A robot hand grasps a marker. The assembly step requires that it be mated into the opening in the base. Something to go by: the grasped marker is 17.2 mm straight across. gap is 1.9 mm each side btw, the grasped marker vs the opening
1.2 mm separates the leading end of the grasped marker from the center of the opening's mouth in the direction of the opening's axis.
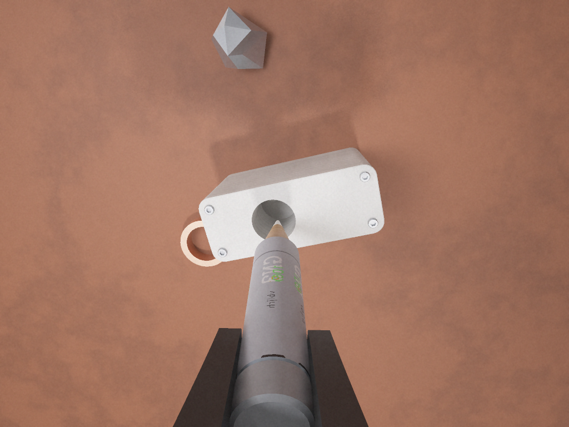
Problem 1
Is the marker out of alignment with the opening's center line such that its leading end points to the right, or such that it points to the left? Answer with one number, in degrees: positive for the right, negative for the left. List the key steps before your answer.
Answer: Leading end at (277, 221)
50 mm back along its center line: (276, 278)
If it were straight, that would be at (264, 270)
The difference has a component of 13.0 px to the right
At about 2.93 px/mm, that's 13.0 / 2.93 = 4.4 mm
Its tail end leans asin(4.4 / 50) = 5° that way, so its leading end points to the left
=> -5
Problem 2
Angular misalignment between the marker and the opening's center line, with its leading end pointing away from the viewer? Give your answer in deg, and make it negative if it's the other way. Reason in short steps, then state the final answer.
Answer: If it were straight, the marker would be seen about 20° from end-on
It's seen about 23° from end-on
Its tail end leans 23 - 20 = 3° away from the viewer, so its leading end points toward the viewer
=> -3
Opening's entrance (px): (273, 220)
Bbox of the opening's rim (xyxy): [251, 199, 295, 241]
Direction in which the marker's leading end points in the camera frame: [-0.01, -0.36, 0.93]
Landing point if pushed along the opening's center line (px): (277, 221)
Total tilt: 5 degrees
